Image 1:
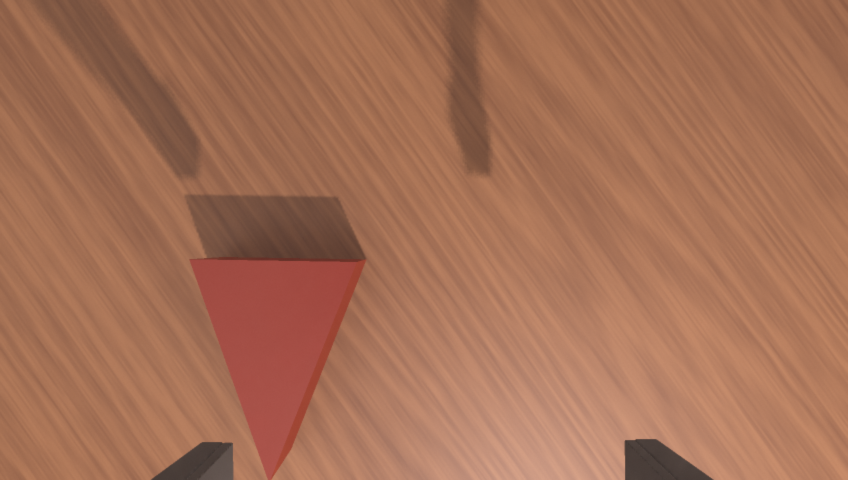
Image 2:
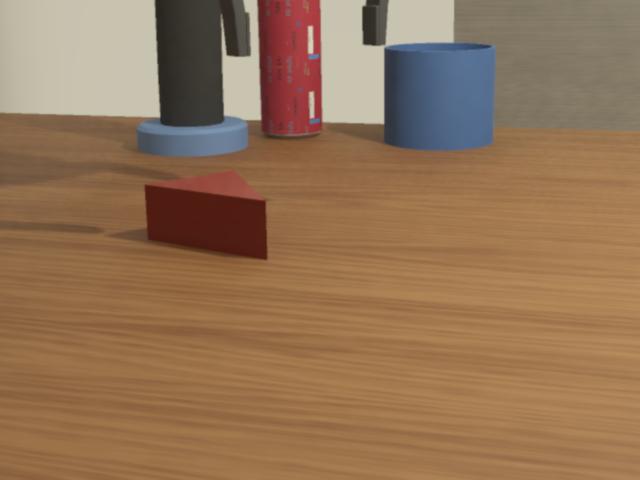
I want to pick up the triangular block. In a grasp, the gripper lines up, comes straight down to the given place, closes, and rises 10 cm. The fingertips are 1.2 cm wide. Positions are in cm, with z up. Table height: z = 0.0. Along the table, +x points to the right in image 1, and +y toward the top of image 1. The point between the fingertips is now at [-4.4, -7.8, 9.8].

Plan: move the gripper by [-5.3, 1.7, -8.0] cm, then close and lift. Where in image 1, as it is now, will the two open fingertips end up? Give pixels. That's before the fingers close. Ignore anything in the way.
[163, 330] and [396, 328]

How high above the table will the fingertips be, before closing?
1.8 cm

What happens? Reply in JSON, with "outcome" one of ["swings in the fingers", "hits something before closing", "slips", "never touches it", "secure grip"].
{"outcome": "secure grip"}

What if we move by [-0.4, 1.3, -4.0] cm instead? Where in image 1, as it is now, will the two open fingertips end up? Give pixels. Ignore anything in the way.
[268, 369] and [561, 367]
